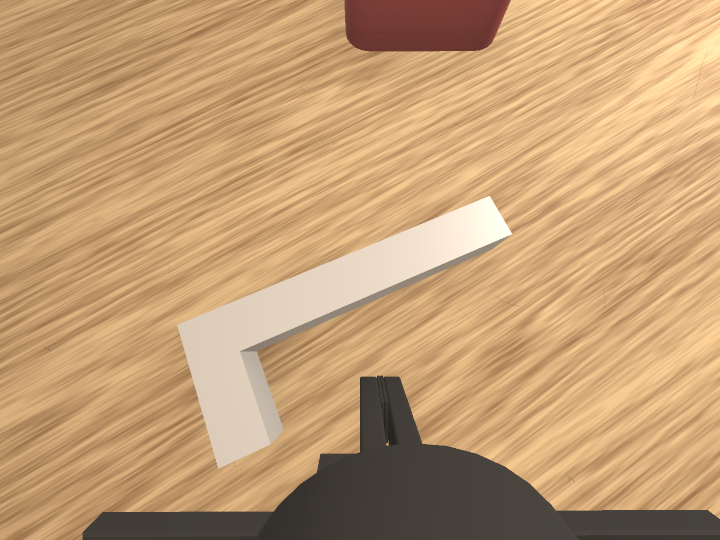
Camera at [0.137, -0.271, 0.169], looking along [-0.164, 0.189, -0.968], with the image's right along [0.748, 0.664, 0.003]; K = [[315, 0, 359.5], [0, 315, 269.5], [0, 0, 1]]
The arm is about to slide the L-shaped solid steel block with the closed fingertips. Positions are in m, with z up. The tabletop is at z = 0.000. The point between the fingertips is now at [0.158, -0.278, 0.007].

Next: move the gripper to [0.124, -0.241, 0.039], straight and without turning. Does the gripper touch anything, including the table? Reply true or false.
false
